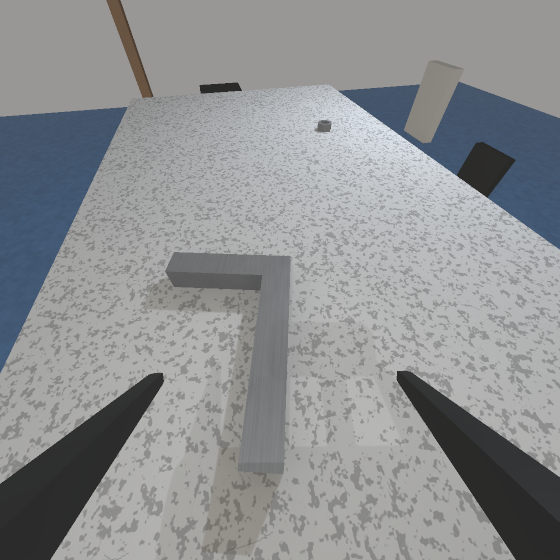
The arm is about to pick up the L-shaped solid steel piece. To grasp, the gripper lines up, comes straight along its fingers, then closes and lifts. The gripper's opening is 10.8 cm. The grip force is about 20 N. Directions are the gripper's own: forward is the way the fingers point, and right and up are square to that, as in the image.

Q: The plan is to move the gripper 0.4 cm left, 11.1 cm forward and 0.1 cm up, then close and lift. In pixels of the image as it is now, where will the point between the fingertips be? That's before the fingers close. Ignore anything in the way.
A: (275, 303)

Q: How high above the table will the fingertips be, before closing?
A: 0.6 cm

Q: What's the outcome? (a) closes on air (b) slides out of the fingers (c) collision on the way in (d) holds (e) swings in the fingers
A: d
